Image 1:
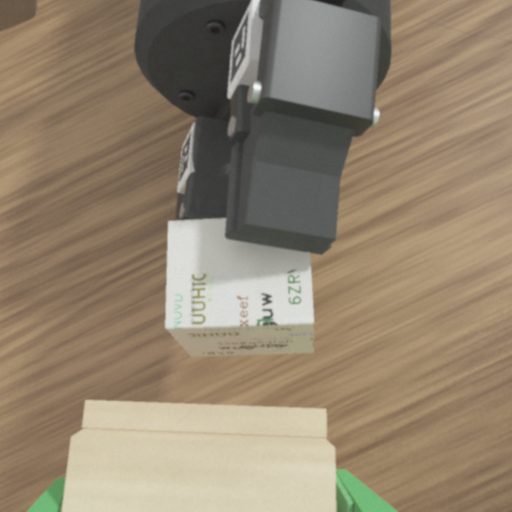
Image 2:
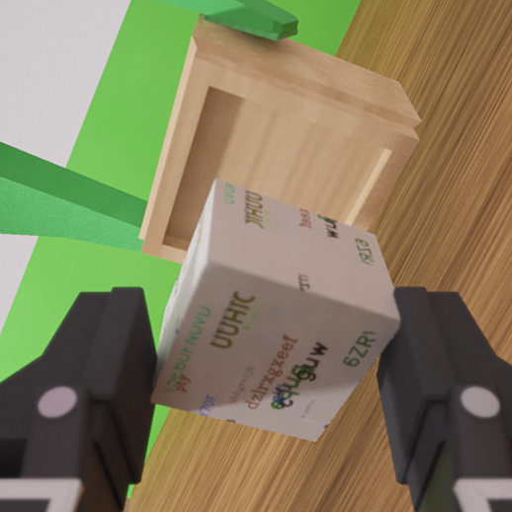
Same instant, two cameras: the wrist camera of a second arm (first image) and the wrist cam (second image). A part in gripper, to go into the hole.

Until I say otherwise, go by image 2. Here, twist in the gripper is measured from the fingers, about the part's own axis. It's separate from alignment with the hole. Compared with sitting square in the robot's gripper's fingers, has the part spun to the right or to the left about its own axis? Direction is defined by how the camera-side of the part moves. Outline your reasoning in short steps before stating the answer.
Across its leading end, its midline runs from (188, 248) to (337, 295)
Square in the fingers, that would run from (185, 274) to (345, 271)
So it's rolled about 22° to the right
Final answer: right

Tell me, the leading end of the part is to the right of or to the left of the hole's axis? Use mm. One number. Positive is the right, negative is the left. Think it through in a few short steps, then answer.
Leading end at (265, 272), hole at (270, 200)
Gap along the axis ≈ 17.8 mm
Pushed straight in, it lands at (265, 224)
Its miss has a component of 5.3 px to the left
Scale that way ≈ 4.46 px/mm
Offset = 5.3 / 4.46 = 1.2 mm
Final answer: -1.2

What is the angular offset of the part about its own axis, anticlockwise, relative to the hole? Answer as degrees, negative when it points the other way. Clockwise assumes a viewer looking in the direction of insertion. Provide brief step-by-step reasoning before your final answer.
Across its leading end, its midline runs from (188, 248) to (337, 295)
Matched to the hole, that would run from (187, 250) to (338, 293)
So it's rolled about 2° clockwise
Final answer: -2

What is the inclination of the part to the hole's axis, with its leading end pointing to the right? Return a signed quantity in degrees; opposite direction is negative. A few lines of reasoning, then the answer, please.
Leading end at (265, 272)
20 mm back along its center line: (268, 340)
If it were straight, that would be at (266, 344)
The difference has a component of 2.3 px to the right
At about 5.78 px/mm, that's 2.3 / 5.78 = 0.4 mm
Its tail end leans asin(0.4 / 20) = 1° that way, so its leading end points to the left
Final answer: -1

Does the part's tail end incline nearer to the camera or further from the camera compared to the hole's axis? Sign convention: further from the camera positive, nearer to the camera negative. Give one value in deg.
-3

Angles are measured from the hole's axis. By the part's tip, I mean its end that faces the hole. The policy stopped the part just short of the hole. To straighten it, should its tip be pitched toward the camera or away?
Its tip should be pitched toward the camera.

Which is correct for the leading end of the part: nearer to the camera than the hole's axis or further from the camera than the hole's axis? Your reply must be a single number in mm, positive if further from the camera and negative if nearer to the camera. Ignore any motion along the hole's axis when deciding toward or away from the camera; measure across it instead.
+6.2

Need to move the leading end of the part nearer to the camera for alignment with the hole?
yes
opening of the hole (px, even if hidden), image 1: (215, 417)
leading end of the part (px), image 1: (245, 342)
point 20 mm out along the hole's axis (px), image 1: (220, 331)
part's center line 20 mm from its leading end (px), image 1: (244, 262)
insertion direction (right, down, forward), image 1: [-0.04, 0.93, -0.36]
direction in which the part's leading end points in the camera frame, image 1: [0.01, 0.93, -0.37]
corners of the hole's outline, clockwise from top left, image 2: (208, 85), (392, 151), (316, 287), (161, 244)
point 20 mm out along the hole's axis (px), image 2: (271, 254)
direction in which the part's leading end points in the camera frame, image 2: [-0.03, -0.60, 0.80]
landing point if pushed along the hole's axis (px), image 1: (243, 418)

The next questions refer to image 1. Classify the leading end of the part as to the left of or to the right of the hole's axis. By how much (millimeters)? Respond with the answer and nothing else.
right, 6.3 mm

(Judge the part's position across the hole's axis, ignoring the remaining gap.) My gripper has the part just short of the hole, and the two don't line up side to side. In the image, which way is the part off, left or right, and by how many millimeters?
Right, 6.3 mm
